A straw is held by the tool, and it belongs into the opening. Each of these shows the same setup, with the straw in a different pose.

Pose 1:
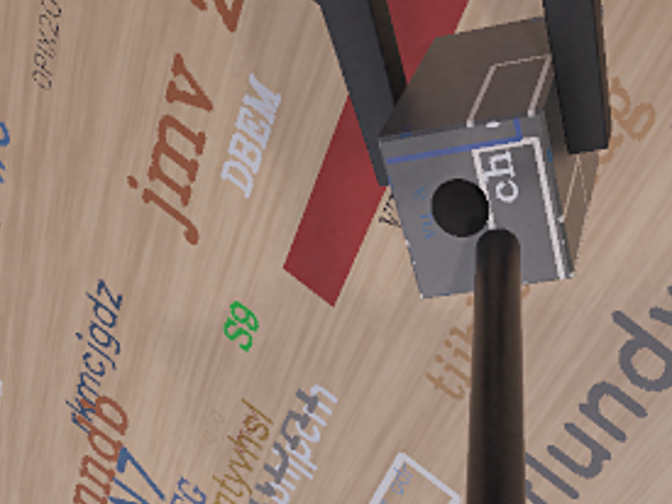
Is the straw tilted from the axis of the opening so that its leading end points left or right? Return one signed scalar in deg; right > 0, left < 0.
-7
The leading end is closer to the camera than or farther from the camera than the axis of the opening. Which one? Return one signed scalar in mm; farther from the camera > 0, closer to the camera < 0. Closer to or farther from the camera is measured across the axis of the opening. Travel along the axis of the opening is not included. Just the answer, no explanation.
-3.8
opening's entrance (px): (460, 208)
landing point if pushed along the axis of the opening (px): (511, 209)

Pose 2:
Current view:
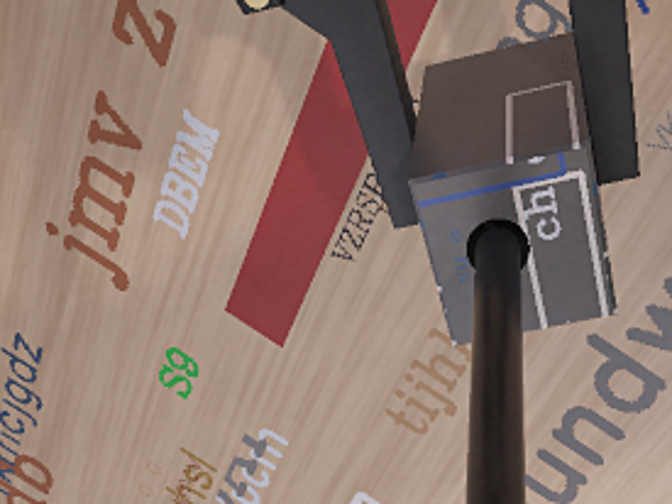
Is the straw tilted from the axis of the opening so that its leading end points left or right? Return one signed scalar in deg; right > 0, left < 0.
0
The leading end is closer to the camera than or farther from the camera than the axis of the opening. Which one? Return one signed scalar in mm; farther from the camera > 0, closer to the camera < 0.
0.0
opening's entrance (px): (498, 249)
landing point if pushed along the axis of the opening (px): (498, 249)

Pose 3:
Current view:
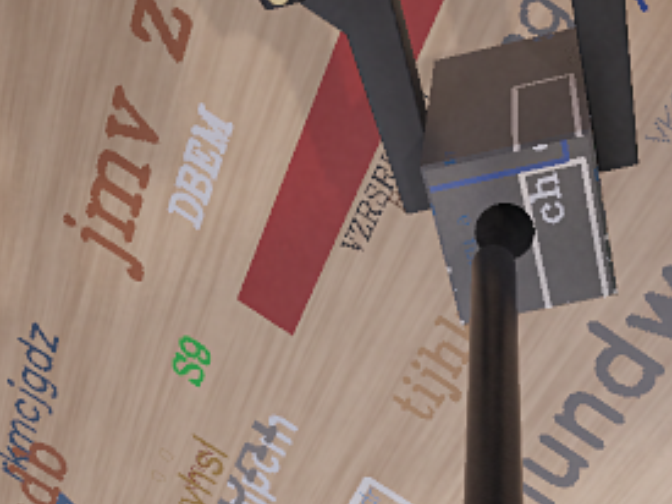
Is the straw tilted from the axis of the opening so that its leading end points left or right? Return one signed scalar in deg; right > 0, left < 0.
0
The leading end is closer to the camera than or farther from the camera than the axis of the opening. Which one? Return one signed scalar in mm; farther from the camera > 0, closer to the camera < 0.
0.0
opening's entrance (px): (504, 232)
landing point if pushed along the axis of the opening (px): (494, 232)

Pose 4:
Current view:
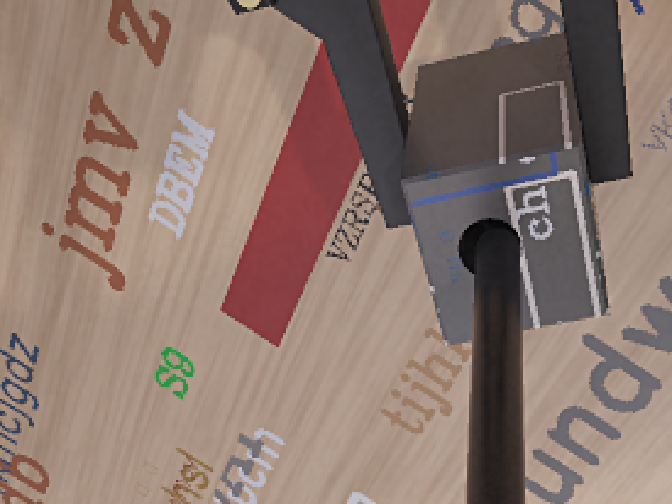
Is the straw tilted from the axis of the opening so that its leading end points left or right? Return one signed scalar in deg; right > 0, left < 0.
0
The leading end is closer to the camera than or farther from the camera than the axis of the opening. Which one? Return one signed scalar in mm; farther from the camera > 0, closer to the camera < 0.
0.0
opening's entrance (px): (490, 249)
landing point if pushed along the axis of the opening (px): (498, 249)

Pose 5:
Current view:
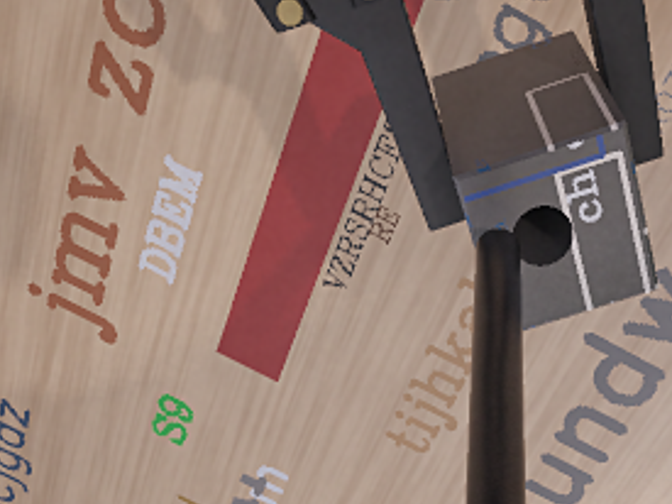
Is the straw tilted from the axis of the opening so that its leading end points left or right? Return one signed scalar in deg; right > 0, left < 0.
7
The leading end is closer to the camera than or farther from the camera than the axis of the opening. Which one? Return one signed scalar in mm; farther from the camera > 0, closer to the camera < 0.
-3.6
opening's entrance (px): (542, 236)
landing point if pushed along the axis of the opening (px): (493, 234)
